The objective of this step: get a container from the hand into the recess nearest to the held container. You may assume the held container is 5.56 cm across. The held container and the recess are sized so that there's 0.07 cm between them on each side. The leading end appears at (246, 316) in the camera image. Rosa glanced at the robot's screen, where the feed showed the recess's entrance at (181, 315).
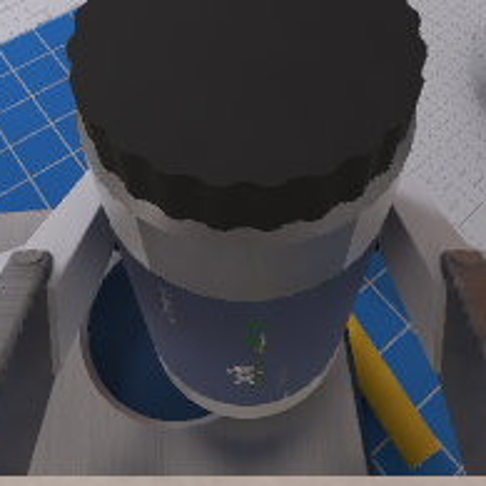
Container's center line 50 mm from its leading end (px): (246, 242)
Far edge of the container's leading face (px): (234, 236)
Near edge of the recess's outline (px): (189, 418)
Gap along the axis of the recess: 0.004 m
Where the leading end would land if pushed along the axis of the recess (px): (246, 320)
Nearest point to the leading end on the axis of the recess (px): (180, 311)
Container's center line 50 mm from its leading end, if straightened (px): (246, 242)
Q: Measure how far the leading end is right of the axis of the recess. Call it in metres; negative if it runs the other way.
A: 0.020
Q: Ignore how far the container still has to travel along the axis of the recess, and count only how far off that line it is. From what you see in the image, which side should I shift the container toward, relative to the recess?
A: The left
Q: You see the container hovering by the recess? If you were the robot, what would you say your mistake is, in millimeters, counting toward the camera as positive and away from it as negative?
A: +4 mm
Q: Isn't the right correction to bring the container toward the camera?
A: No
